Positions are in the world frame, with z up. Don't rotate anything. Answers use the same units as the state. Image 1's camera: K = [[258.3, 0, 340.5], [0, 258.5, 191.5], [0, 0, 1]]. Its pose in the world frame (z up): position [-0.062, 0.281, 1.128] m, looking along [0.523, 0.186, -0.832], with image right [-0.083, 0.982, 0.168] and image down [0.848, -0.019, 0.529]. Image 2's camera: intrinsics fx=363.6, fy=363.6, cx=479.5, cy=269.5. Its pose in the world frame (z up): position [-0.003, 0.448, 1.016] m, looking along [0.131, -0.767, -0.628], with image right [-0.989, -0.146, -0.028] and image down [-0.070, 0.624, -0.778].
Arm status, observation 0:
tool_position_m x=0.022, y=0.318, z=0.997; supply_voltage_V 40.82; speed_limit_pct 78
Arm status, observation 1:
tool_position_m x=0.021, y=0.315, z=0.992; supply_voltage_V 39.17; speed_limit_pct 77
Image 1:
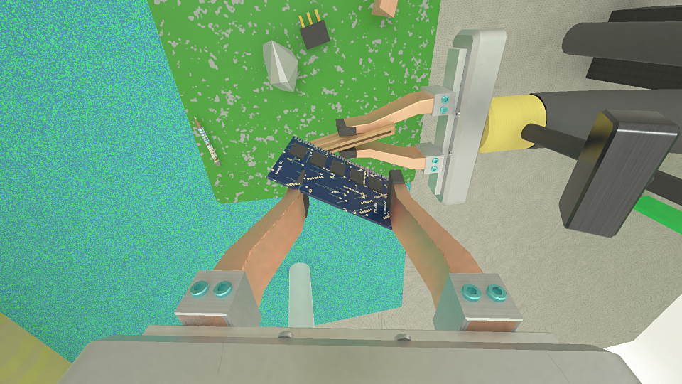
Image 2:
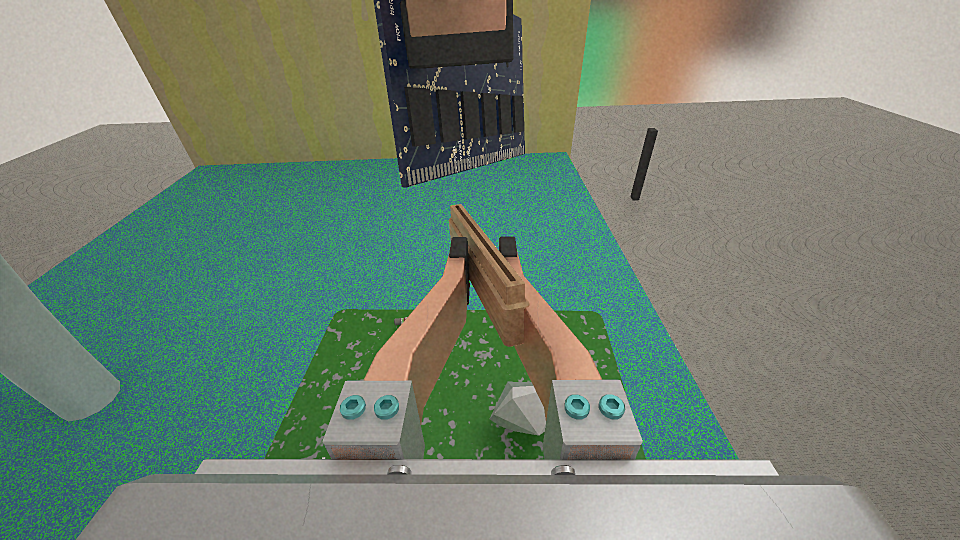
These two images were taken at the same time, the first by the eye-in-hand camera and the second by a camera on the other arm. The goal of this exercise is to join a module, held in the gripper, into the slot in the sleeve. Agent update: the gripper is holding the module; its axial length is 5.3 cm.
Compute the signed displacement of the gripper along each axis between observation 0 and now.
x=-0.001, y=-0.003, z=-0.005

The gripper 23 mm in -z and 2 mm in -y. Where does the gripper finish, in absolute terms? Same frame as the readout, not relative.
x=0.021, y=0.313, z=0.969

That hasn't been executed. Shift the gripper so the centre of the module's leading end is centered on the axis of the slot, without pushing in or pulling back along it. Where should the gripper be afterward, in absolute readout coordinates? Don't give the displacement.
x=0.025, y=0.306, z=0.990
